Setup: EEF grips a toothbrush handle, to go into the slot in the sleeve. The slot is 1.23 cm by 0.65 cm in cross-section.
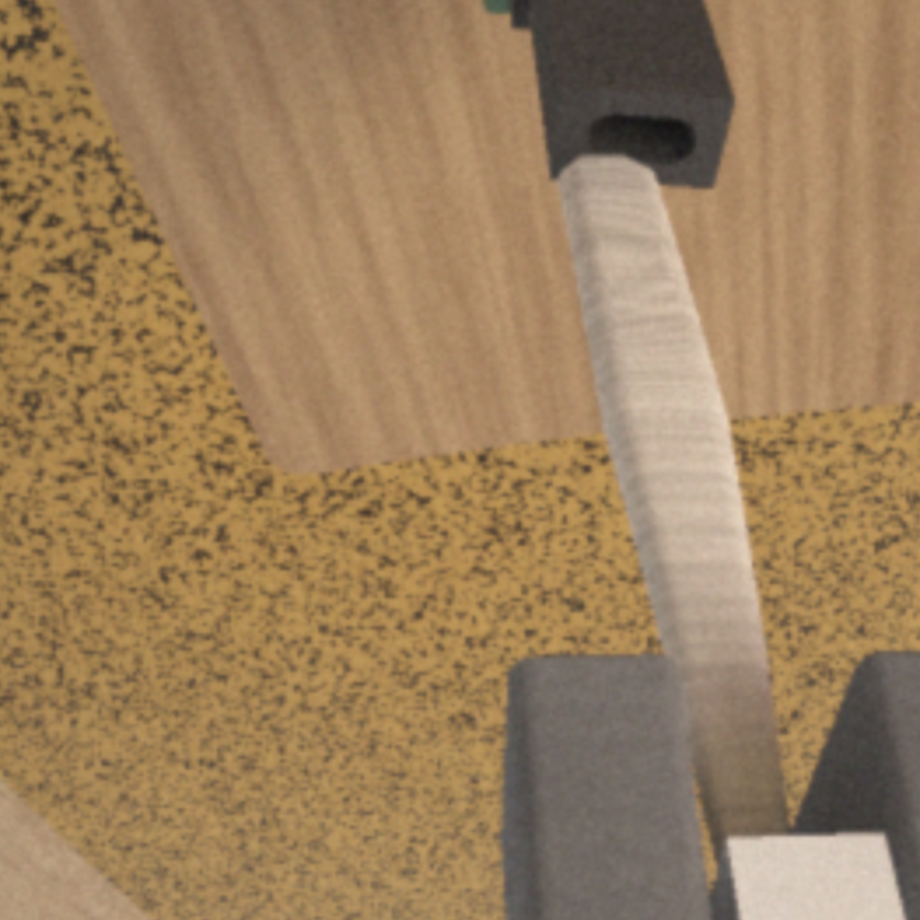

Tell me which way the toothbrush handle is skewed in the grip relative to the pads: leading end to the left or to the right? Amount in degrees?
0°
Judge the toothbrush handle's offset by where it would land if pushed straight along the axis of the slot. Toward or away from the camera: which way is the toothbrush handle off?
Away from the camera
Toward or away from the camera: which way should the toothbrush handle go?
Toward the camera
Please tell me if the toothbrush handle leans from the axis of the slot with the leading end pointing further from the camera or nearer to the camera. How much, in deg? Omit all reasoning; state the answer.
Further, 10°
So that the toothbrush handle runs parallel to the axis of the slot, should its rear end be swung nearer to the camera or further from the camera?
Further
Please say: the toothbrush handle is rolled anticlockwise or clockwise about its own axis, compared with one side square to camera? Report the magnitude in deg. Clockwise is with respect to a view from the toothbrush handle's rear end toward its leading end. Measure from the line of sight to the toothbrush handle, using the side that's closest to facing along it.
Clockwise, 16°
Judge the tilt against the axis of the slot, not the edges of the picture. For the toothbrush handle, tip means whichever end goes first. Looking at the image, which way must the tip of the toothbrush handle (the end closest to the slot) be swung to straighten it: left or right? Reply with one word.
right
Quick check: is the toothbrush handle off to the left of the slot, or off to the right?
It's off to the left.
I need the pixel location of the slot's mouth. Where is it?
(641, 139)
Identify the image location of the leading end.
(602, 166)
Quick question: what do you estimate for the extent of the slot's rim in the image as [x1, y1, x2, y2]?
[584, 114, 697, 164]
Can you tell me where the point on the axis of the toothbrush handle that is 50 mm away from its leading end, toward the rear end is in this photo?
(670, 443)
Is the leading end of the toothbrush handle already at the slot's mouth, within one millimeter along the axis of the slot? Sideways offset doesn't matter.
Yes
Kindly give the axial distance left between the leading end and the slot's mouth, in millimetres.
0.4 mm
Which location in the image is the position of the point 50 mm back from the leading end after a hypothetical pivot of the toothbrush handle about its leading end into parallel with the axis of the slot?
(657, 515)
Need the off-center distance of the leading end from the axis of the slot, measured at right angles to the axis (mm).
5.3 mm
